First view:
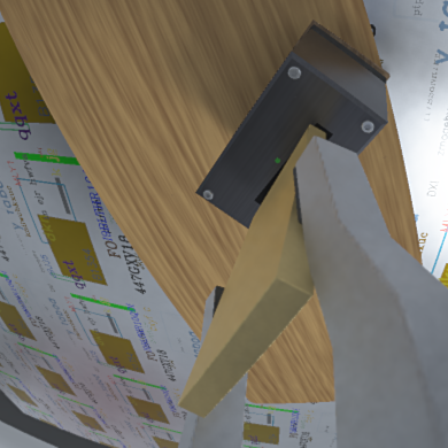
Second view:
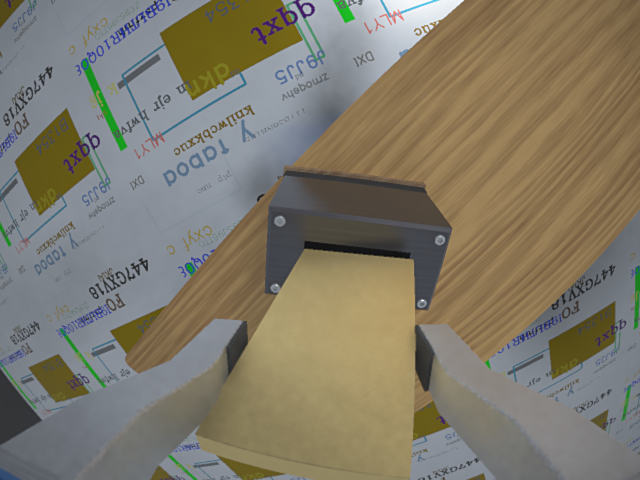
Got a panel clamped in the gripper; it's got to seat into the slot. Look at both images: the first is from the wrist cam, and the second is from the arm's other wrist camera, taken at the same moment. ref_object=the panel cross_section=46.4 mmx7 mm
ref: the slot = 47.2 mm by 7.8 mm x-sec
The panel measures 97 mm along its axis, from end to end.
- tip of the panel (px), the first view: (288, 177)
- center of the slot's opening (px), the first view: (291, 169)
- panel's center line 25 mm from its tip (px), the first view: (280, 204)
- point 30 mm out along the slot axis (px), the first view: (274, 211)
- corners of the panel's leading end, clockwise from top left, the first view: (310, 123), (325, 133), (268, 224), (253, 216)
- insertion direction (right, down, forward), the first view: [0.26, -0.48, 0.84]
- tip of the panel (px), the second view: (358, 261)
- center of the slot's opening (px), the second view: (357, 254)
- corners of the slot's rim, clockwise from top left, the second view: (304, 240), (411, 252), (407, 268), (302, 256)
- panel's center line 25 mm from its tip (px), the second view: (349, 292)
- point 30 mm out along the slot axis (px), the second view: (361, 292)
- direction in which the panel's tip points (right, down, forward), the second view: [0.22, -0.39, 0.89]
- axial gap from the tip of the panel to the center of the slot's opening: 6.1 mm
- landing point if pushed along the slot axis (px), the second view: (357, 254)
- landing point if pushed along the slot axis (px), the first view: (291, 169)
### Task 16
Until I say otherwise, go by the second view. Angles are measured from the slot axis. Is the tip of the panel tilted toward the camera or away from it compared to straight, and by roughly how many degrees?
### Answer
Away from the camera, 2°
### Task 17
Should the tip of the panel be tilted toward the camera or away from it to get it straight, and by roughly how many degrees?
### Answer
Toward the camera, 2°
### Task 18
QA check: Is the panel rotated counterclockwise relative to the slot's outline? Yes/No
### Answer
Yes
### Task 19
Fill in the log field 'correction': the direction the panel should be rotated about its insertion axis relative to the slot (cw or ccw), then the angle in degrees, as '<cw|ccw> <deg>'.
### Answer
cw 6
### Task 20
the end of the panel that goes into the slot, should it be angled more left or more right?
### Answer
left
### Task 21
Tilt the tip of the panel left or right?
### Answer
Left
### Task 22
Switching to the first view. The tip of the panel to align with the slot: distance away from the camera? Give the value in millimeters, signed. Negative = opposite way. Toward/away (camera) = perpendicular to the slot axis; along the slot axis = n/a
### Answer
0.0
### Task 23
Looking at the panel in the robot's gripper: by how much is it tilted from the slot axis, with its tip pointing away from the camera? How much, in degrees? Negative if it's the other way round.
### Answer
10
